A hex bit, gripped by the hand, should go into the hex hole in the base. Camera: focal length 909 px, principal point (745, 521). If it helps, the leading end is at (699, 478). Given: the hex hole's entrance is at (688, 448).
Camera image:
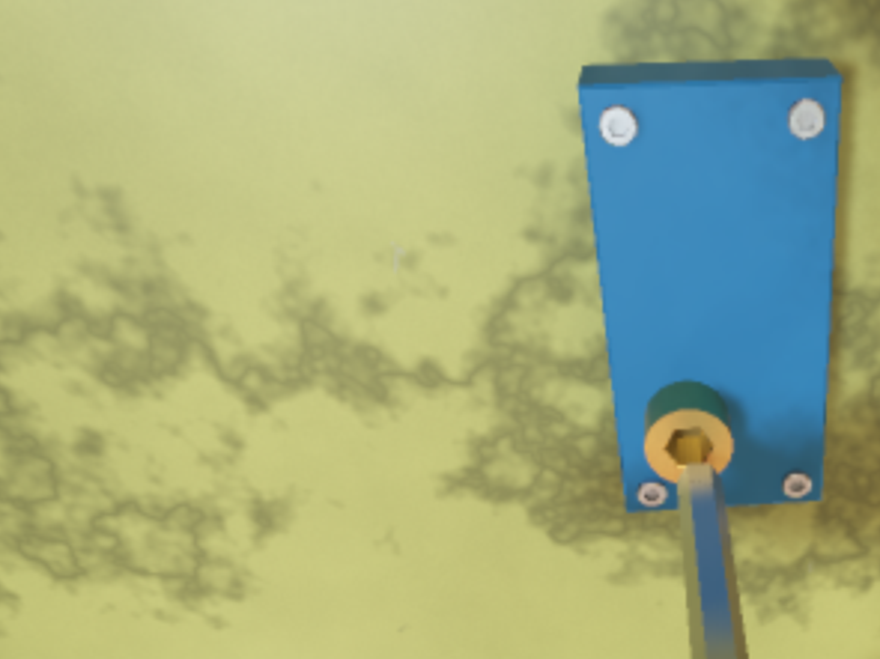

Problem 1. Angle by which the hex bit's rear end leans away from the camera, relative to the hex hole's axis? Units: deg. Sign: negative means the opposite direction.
0

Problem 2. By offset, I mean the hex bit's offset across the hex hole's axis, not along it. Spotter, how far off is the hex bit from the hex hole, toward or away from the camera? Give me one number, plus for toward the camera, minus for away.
-4 mm

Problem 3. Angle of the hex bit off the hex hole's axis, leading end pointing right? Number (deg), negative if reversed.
-1

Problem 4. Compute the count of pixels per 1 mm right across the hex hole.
5.7

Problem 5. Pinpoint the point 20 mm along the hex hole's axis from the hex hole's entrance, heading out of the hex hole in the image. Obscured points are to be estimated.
(693, 515)

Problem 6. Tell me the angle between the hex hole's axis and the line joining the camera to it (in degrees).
32°

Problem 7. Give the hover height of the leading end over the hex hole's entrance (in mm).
4 mm

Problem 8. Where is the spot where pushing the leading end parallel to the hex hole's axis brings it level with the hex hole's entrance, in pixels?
(698, 465)

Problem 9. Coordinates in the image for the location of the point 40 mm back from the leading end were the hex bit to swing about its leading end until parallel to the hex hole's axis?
(712, 639)
